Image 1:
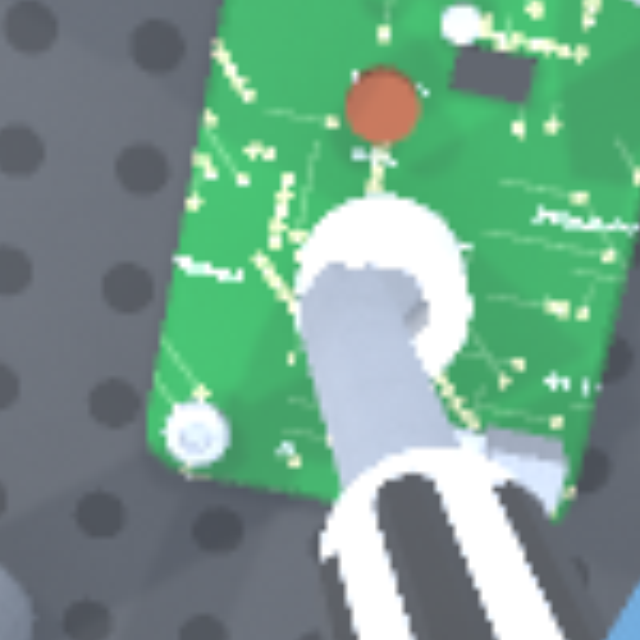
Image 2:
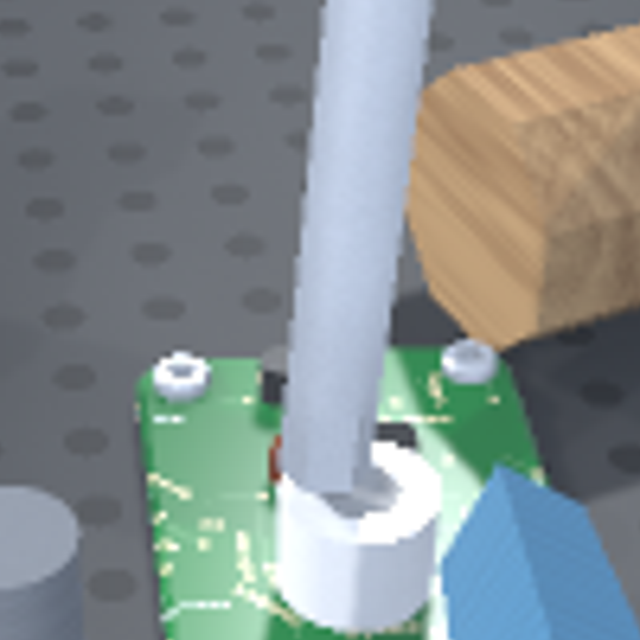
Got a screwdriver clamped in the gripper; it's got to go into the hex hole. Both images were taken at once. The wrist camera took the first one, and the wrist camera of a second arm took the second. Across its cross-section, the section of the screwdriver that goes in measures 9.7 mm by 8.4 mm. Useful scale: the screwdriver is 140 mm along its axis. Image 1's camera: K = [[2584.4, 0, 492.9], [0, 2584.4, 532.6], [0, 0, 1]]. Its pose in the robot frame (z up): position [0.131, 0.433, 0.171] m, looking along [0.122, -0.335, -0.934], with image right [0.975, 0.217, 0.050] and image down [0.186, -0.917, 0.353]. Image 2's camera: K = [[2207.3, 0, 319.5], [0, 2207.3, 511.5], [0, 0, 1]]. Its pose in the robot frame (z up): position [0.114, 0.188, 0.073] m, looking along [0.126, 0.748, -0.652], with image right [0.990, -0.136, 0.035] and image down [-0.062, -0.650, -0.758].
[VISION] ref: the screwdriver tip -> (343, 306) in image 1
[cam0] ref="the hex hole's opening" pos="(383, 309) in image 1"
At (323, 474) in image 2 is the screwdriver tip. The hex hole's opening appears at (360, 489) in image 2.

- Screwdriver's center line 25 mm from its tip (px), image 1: (365, 366)
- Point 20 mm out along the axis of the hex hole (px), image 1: (385, 368)
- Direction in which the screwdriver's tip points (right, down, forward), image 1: [-0.13, -0.30, 0.94]
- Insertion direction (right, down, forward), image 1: [-0.05, -0.35, 0.93]
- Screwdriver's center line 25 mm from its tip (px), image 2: (347, 268)
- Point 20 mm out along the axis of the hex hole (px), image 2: (369, 337)
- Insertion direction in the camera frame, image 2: [-0.04, 0.76, 0.65]
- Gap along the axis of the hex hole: 2 mm
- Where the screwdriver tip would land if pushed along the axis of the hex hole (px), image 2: (322, 491)
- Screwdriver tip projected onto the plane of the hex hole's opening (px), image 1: (343, 299)

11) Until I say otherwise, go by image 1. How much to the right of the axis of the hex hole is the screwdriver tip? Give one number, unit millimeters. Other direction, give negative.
-4

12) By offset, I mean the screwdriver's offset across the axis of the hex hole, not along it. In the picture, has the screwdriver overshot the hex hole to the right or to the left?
It has overshot to the left.

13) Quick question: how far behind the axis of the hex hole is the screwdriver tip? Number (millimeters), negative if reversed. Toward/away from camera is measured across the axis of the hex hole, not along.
-1

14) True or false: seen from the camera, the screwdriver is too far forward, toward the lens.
True

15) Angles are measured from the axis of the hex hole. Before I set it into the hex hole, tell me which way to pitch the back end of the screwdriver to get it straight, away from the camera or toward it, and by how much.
Away from the camera by 3°

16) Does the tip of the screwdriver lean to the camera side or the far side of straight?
It leans to the far side, by 3°.

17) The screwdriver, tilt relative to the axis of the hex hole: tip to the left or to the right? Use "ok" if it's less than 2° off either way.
Left

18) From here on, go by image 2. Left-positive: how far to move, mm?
-4 mm

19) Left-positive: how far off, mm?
4 mm
